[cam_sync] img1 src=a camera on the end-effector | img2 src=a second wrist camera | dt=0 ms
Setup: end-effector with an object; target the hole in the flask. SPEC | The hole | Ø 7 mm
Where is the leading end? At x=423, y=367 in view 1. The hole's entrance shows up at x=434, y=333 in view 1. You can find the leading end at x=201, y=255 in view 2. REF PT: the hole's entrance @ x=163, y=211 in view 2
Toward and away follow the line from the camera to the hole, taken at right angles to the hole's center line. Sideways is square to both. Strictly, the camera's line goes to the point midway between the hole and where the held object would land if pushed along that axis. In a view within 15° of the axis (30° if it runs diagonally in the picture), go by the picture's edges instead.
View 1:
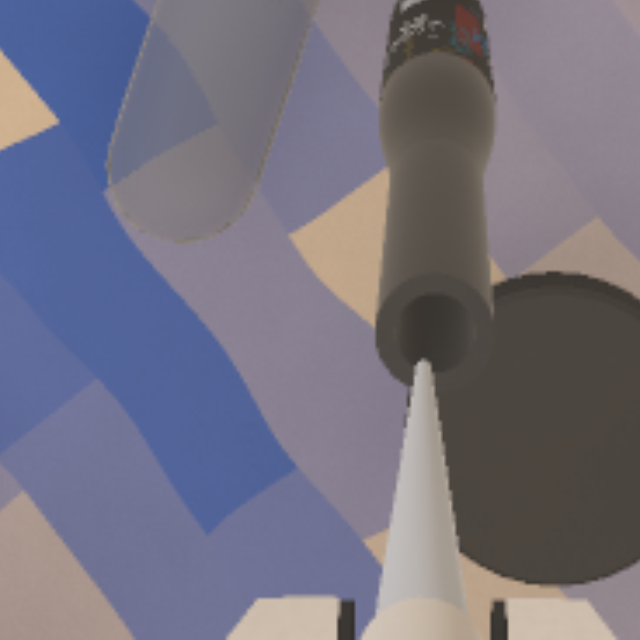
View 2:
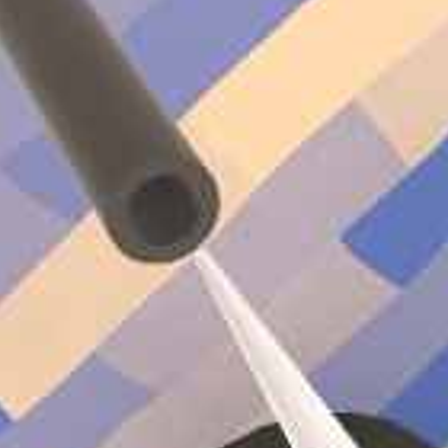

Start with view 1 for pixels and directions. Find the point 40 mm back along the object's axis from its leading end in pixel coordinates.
x=422, y=570
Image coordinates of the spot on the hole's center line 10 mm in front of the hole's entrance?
x=434, y=371
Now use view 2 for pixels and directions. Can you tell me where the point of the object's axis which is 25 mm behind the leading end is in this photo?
x=304, y=418
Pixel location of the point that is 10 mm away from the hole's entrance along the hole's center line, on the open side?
x=197, y=265
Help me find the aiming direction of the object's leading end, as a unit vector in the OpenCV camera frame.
[-0.31, -0.61, 0.73]
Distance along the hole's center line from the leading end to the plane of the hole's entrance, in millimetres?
10 mm
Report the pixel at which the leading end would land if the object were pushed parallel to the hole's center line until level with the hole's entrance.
x=166, y=201
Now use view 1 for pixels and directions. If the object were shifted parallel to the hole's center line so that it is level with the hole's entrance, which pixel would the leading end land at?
x=424, y=329
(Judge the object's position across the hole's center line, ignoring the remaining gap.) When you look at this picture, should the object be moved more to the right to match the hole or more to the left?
right
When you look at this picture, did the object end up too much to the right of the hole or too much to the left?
left
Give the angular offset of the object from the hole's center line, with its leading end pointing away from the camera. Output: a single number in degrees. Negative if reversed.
0
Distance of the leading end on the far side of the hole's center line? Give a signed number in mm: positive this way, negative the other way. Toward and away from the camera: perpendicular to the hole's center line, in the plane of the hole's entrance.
0
